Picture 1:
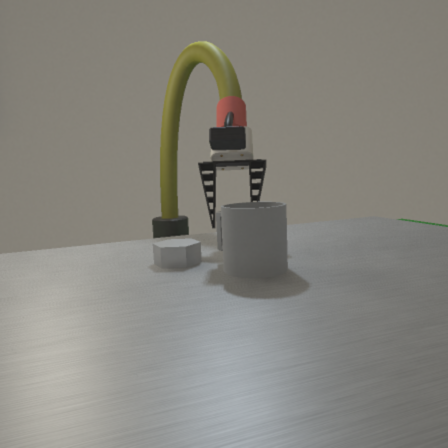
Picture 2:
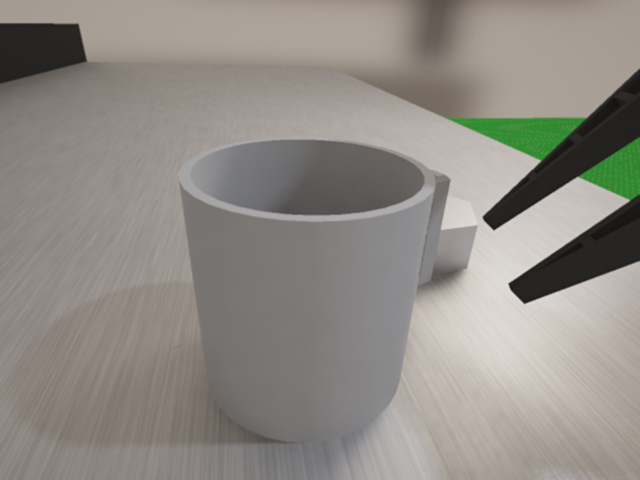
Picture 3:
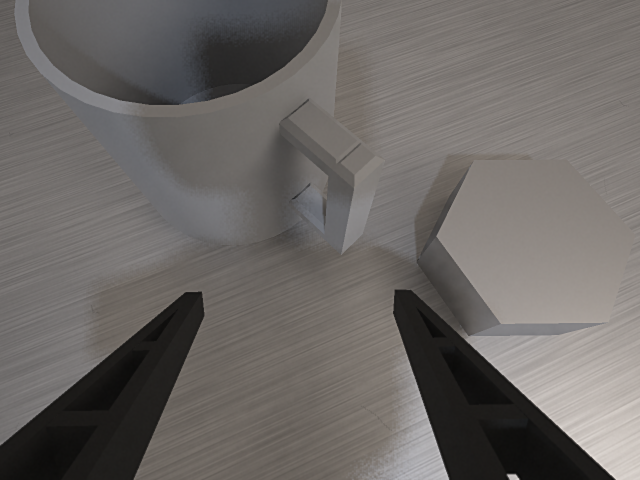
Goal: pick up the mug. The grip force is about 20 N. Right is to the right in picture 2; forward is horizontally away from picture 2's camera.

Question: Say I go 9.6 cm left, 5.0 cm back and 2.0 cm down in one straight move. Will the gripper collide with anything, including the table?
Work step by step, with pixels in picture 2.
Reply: Path of the gripper's tip: (499, 253) to (265, 370)
Height above the table: 4.8 cm to 2.8 cm
After 2.8 cm, a finger hits the mug at (438, 236).
Answer: Yes.
